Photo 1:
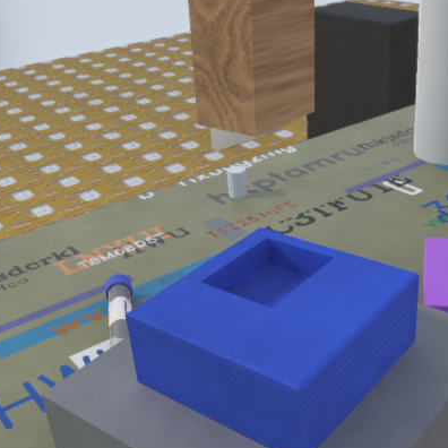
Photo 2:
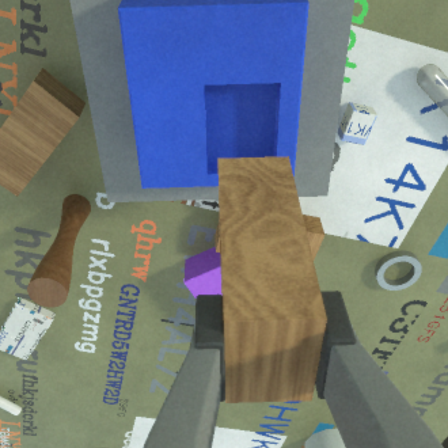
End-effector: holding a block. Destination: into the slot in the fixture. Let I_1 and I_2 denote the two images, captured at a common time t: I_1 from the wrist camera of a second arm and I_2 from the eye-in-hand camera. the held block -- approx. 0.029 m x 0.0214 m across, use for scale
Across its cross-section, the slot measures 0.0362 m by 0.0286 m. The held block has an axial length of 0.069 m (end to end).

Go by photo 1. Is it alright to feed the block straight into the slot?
Yes. It's lined up and straight, so slide it straight in.
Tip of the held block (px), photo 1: (257,118)
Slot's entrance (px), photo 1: (268,269)
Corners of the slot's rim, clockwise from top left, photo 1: (200,282), (266,237), (334,257), (270,307)
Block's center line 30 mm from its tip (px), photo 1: (253,12)
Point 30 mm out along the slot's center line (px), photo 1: (263,186)
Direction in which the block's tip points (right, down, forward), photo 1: [0.03, 0.89, 0.46]
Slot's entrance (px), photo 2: (241,131)
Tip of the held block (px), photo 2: (252,198)
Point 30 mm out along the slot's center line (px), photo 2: (246,167)
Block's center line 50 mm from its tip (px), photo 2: (265,307)
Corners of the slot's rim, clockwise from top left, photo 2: (203,85), (280,82), (275,172), (207,174)
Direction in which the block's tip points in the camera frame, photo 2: [-0.02, -0.71, 0.71]
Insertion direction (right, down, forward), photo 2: [-0.02, -0.68, 0.74]
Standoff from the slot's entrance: 52.0 mm
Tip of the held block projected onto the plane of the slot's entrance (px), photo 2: (243,130)
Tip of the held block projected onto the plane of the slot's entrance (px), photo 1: (266,269)
